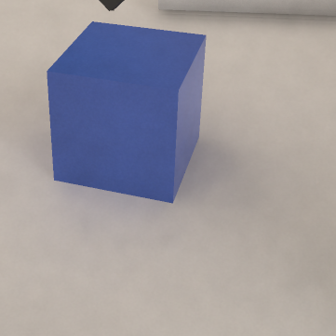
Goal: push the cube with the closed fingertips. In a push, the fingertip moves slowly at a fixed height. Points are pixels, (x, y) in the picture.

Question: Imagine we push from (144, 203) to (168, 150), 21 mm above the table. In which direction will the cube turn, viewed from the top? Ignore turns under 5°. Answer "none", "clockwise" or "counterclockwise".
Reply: counterclockwise

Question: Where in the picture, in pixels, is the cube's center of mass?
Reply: (130, 107)

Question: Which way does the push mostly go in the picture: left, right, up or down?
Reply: up
